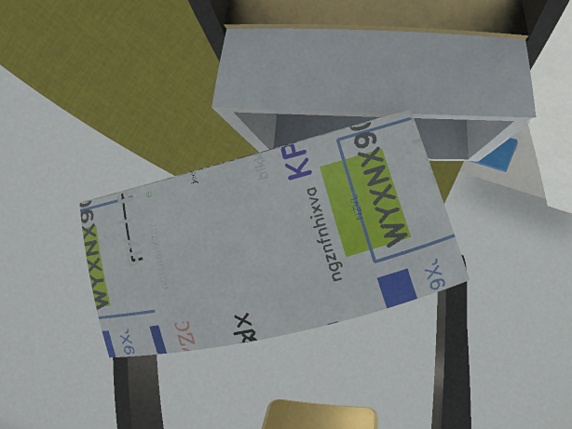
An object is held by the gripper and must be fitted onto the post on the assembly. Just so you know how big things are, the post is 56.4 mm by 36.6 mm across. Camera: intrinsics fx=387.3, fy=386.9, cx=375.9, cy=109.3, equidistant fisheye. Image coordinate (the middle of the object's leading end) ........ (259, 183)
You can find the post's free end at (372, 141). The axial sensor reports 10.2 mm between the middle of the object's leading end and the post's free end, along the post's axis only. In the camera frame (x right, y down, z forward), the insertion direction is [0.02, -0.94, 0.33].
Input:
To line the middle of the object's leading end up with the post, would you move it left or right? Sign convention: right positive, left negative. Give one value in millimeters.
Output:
22.9
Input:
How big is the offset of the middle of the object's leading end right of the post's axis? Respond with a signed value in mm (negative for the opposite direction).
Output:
-22.9
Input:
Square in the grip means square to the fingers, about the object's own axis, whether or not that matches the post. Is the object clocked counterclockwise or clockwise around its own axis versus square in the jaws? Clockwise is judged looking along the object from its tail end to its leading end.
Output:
Clockwise
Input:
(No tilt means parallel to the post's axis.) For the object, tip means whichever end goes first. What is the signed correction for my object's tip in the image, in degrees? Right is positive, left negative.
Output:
18°
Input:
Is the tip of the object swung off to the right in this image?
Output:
No.
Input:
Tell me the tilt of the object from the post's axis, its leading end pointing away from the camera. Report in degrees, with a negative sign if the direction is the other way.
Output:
4
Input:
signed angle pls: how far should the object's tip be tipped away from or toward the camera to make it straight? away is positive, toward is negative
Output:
-4°
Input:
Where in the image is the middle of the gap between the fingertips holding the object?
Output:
(279, 249)
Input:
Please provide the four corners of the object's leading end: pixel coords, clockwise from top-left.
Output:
(79, 202), (410, 108), (394, 163), (177, 223)
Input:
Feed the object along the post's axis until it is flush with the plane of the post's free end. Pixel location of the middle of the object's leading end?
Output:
(263, 135)
